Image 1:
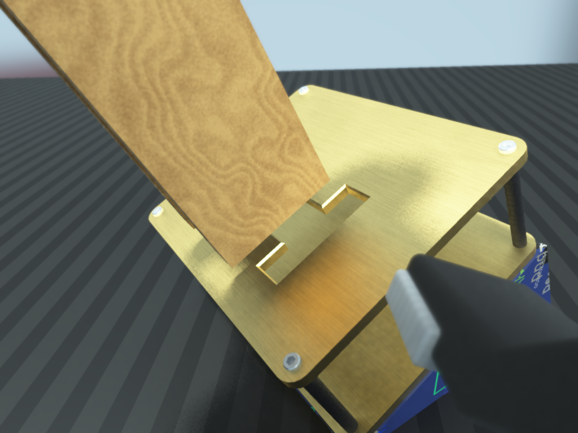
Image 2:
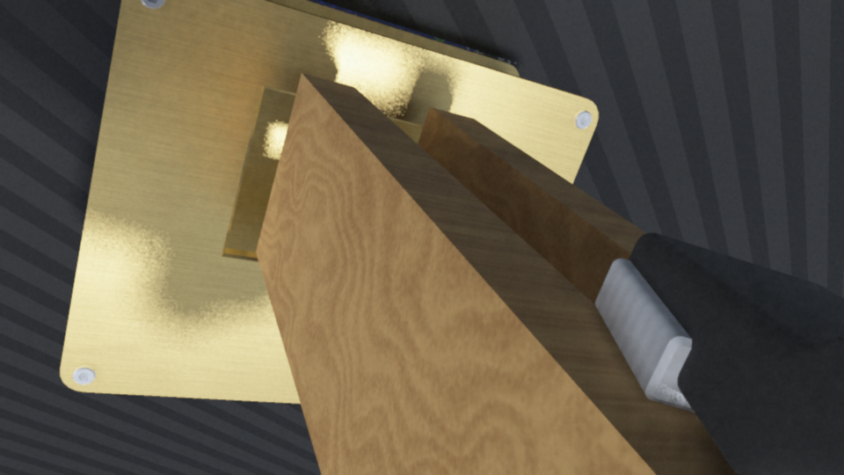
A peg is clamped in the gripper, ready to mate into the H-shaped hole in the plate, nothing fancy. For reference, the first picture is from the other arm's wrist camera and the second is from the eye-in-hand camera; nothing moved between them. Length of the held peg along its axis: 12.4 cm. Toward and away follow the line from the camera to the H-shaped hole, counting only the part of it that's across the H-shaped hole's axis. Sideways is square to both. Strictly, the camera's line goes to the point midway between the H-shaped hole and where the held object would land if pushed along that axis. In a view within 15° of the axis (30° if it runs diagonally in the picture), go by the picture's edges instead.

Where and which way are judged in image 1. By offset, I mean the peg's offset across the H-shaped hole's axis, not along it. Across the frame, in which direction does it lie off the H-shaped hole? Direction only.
left
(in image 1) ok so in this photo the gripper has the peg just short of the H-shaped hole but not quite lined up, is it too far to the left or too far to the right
too far to the left
